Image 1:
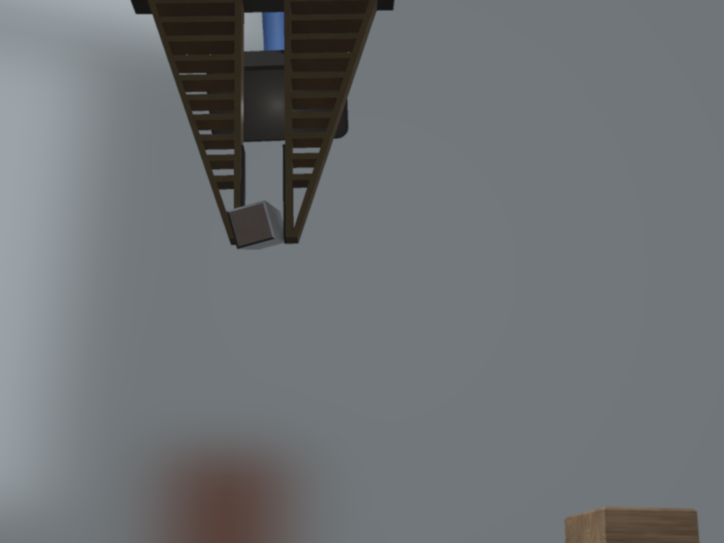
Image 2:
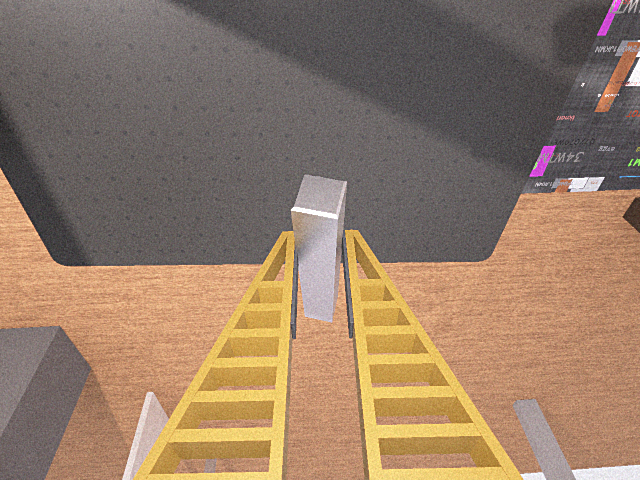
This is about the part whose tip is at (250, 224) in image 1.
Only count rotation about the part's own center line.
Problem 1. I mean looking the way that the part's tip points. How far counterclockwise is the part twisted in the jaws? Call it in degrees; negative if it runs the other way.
-14
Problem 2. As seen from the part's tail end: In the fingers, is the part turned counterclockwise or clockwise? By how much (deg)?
14 deg clockwise
